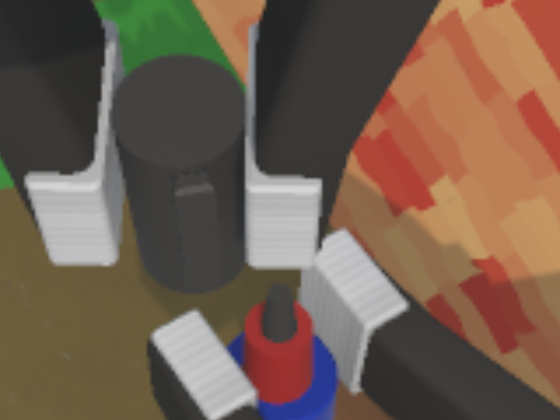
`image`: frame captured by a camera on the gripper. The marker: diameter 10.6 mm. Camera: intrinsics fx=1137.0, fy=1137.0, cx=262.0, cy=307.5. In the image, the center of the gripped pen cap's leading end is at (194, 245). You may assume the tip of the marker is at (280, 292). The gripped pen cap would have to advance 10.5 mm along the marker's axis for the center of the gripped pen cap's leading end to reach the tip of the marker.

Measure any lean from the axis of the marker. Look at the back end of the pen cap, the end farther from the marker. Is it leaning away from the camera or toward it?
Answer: Toward it

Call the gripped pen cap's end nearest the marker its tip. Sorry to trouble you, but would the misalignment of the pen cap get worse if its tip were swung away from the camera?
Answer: Yes

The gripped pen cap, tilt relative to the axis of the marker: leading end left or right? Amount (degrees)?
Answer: 1° right
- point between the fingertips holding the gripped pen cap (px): (186, 185)
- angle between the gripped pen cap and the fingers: 2°
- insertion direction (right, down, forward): [0.00, 0.54, 0.84]
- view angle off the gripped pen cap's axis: 29°
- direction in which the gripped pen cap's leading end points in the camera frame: [0.00, 0.43, 0.90]
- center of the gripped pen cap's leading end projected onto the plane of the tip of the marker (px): (198, 291)
